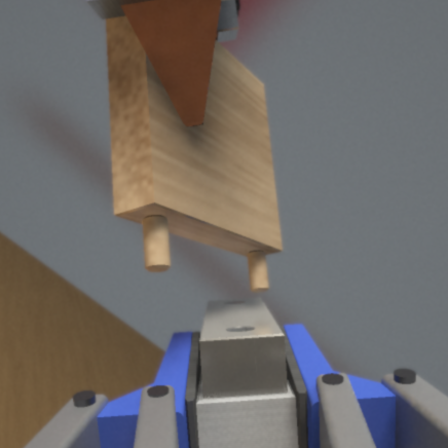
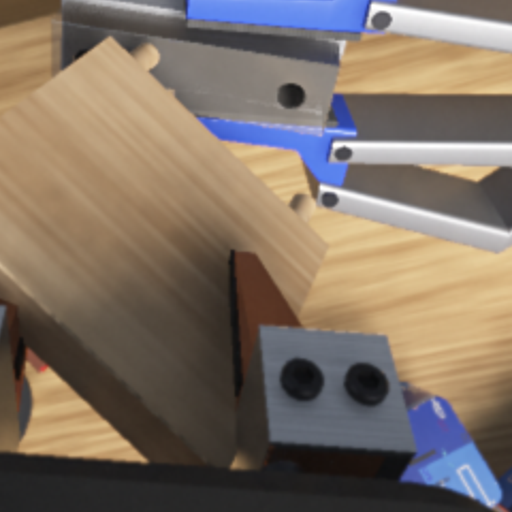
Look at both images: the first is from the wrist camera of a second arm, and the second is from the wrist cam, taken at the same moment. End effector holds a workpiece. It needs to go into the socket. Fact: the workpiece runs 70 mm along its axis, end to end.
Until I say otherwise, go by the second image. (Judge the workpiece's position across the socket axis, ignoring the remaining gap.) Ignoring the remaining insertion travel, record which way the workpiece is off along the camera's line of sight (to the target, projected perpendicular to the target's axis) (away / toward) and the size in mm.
Away, 4 mm
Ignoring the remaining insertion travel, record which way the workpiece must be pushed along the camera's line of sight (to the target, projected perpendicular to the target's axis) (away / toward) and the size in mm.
Toward, 4 mm
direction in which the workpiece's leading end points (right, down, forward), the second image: [0.46, -0.49, 0.75]
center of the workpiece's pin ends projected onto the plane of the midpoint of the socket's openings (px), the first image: (219, 321)
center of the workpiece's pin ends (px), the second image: (226, 128)
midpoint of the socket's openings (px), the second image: (187, 79)
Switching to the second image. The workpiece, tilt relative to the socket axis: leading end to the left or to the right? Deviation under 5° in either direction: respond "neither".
right
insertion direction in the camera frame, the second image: [0.20, -0.53, 0.82]
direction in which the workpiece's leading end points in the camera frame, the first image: [0.09, 0.97, -0.21]
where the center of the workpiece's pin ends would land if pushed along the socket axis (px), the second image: (231, 106)
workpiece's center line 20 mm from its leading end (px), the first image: (210, 208)
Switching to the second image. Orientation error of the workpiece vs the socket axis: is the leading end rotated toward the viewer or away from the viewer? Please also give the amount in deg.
toward, 3°
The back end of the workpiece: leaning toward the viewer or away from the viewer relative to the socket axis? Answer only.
away
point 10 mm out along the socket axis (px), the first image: (235, 278)
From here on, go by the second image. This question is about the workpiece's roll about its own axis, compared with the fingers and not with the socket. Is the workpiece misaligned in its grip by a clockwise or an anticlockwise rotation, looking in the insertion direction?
Clockwise
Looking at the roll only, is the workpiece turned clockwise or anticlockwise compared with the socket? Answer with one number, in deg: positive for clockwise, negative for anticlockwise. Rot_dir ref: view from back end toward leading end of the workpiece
31
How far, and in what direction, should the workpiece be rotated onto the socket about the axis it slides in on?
31 degrees counterclockwise
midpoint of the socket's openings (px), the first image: (237, 313)
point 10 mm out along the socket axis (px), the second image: (180, 99)
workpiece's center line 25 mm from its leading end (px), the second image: (179, 186)
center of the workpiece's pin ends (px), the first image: (216, 282)
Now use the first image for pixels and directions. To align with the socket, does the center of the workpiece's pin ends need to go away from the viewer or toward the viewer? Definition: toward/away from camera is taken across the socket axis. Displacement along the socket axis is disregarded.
away
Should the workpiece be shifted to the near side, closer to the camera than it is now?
No
